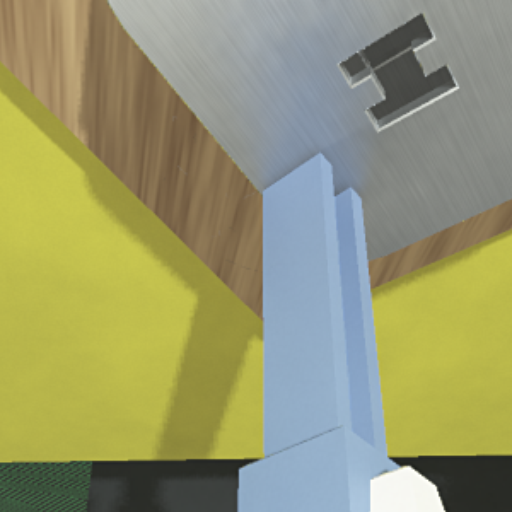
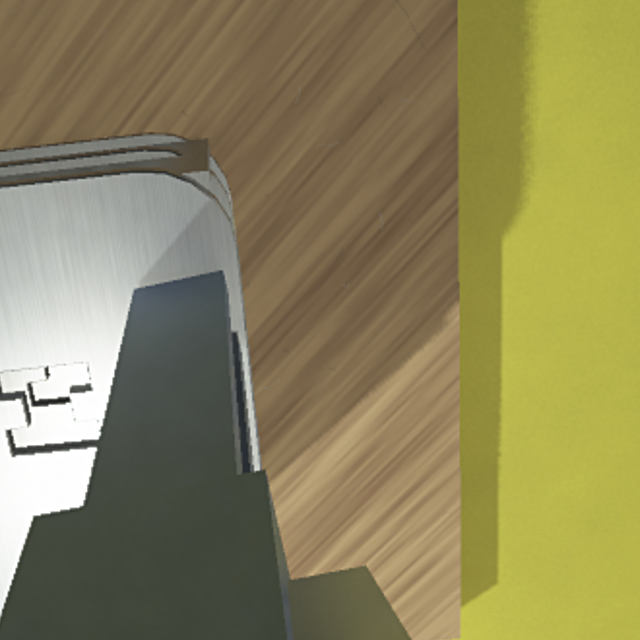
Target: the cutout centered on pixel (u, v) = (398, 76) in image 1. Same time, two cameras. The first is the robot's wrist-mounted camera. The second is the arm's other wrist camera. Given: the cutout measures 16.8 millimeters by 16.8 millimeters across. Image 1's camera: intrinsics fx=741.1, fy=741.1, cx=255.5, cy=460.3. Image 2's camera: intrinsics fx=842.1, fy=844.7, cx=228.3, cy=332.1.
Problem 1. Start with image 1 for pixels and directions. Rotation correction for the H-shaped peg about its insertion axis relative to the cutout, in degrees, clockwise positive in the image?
+6

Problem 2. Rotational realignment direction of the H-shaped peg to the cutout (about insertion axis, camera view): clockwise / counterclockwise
clockwise

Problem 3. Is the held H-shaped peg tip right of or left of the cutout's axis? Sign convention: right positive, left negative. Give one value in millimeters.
-20

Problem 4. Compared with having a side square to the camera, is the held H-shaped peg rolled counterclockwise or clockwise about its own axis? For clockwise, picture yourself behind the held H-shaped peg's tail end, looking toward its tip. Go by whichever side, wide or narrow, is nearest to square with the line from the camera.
Counterclockwise

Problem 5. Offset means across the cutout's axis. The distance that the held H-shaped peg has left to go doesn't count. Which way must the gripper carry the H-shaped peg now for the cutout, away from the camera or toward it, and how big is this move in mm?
Toward the camera, 24 mm.
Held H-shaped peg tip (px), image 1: x=311, y=193
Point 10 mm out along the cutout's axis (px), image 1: x=404, y=109
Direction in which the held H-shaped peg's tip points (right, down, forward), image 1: [0.00, -0.87, 0.50]
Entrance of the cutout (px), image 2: x=48, y=410
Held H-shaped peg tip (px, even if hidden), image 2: x=188, y=320
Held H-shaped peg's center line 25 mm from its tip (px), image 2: x=185, y=381
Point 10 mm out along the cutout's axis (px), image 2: x=38, y=437
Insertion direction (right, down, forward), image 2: [-0.03, -0.38, 0.93]
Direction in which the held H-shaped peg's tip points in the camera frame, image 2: [-0.03, -0.38, 0.93]
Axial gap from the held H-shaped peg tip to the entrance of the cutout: 0 mm
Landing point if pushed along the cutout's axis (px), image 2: x=188, y=319
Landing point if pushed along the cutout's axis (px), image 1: x=311, y=193
